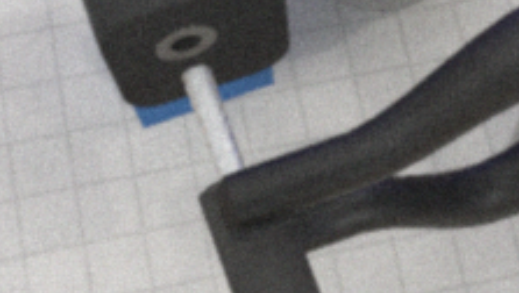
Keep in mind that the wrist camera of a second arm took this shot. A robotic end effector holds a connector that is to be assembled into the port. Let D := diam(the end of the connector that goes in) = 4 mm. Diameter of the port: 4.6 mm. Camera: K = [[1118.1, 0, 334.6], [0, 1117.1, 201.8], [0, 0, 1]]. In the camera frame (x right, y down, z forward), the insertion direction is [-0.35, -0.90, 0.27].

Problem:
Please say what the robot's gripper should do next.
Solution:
It's lined up and straight, so slide it straight in.
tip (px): [194, 70]
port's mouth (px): [186, 43]
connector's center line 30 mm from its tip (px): [267, 268]
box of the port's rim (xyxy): [170, 34, 202, 51]
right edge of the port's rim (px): [202, 37]
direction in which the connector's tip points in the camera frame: [-0.35, -0.90, 0.27]
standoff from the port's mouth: 4.2 mm
